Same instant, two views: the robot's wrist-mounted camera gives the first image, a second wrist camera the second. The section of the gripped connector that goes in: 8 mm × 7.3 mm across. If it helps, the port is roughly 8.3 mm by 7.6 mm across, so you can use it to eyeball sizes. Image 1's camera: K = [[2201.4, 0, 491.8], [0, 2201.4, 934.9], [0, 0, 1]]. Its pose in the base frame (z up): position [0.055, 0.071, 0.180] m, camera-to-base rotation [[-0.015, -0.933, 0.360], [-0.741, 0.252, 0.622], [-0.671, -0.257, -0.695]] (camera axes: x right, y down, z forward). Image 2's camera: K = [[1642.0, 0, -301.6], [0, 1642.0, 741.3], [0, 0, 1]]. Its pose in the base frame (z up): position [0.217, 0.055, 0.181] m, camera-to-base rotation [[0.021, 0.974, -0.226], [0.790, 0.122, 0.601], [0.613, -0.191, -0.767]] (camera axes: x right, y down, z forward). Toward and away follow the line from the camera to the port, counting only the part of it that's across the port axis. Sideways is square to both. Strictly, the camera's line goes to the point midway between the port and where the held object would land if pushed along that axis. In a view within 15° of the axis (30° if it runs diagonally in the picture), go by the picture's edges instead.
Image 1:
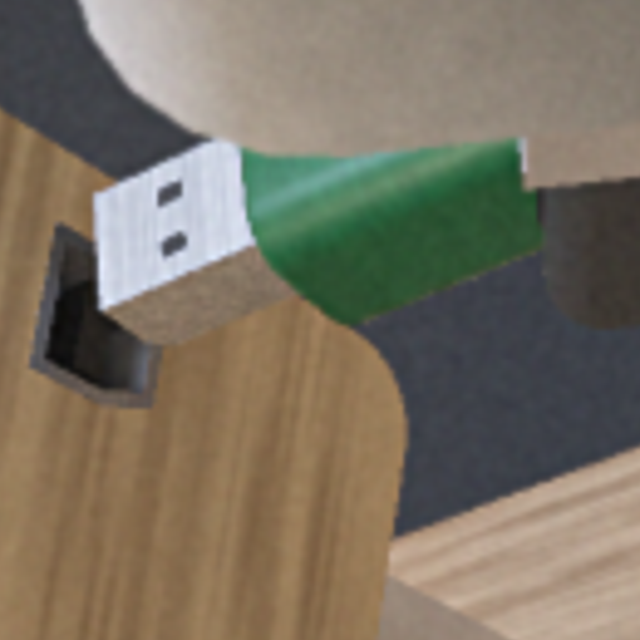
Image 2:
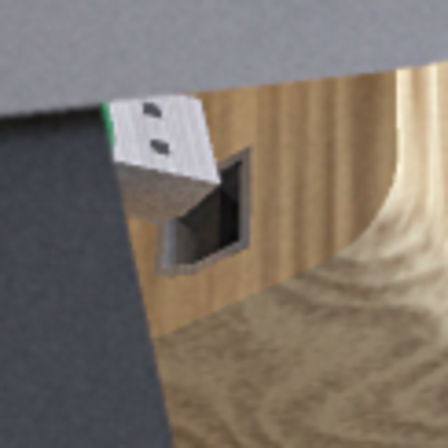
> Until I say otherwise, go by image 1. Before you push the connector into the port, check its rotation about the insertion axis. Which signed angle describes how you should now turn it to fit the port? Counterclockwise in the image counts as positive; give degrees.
-5°

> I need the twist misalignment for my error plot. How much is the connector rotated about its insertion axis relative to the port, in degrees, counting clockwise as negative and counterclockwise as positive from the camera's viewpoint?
5°

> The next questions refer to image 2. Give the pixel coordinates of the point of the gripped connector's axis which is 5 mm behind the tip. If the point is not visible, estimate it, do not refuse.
(133,158)

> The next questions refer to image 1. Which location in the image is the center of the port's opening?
(103,327)

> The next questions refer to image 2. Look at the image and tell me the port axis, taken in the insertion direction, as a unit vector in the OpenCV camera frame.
[0.78, 0.30, 0.55]

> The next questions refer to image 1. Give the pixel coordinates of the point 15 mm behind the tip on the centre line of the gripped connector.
(337,191)

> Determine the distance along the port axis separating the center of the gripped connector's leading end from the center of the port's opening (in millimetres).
6.3

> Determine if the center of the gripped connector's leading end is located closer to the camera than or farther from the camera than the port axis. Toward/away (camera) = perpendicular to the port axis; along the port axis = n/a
closer

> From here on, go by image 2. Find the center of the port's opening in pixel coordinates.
(202,219)

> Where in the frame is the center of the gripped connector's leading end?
(182,169)

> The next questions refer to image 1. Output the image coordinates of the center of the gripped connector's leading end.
(131,282)

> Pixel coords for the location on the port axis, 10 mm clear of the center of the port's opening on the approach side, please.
(202,284)

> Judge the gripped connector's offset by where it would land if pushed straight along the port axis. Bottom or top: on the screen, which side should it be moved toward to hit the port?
bottom

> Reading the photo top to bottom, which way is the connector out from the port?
Toward the top

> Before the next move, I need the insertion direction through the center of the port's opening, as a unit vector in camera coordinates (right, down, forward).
[-0.73, 0.07, 0.68]

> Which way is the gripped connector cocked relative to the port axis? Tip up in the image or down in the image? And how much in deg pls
0°

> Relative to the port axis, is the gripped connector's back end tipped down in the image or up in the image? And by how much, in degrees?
0°

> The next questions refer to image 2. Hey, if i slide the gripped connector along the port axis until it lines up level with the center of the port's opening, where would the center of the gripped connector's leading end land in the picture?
(228,206)

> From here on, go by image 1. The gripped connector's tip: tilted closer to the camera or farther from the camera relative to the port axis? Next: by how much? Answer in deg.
19° closer

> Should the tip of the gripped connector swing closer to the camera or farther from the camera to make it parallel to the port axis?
farther

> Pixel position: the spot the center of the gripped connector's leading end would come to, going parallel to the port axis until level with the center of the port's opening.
(70,309)

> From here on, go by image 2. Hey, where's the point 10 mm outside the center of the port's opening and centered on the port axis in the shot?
(128,161)
